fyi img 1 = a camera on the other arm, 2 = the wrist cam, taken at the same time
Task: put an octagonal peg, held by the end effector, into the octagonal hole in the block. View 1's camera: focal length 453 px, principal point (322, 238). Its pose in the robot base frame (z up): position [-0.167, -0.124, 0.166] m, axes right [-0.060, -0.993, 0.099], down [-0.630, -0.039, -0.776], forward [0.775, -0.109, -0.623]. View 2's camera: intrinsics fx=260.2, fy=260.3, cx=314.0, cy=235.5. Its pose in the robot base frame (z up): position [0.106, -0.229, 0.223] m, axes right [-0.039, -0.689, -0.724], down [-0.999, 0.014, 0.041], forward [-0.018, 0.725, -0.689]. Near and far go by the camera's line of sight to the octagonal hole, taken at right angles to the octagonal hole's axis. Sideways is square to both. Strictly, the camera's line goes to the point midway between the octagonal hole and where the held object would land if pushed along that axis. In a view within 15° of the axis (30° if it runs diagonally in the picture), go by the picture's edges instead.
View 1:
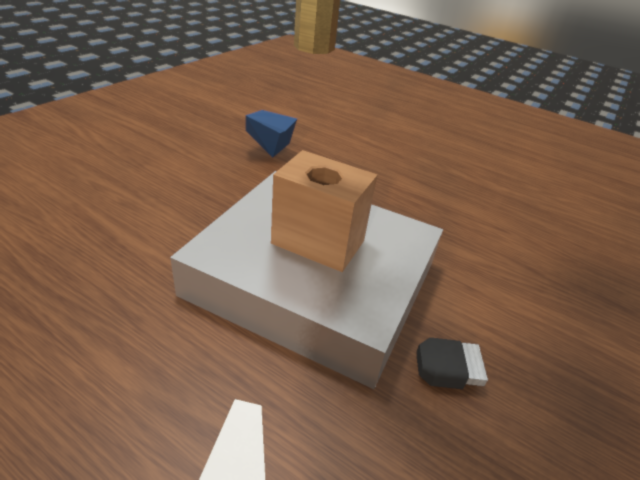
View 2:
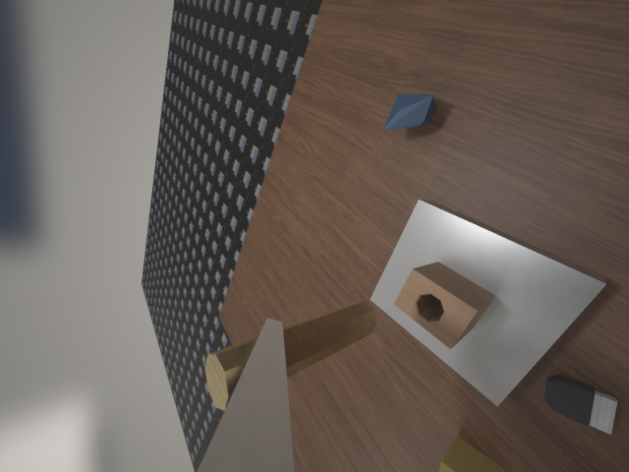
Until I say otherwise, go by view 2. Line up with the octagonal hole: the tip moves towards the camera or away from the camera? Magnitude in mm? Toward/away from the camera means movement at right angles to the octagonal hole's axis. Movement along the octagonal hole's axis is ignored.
5.6 mm towards
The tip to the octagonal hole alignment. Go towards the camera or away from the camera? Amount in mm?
5.6 mm towards
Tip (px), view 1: (314, 47)
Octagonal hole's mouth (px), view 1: (324, 174)
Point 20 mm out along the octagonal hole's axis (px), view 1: (328, 141)
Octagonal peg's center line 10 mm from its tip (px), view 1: (316, 24)
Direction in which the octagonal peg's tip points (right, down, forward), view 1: [-0.10, 0.78, 0.62]
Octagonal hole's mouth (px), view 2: (429, 307)
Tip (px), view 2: (362, 317)
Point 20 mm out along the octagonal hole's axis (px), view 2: (416, 314)
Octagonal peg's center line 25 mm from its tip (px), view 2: (332, 330)
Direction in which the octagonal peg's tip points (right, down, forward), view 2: [0.72, -0.04, 0.69]
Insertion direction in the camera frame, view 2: [0.72, -0.04, 0.69]
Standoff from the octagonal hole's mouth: 64.4 mm
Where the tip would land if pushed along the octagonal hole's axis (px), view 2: (413, 295)
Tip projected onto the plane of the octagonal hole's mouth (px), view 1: (304, 167)
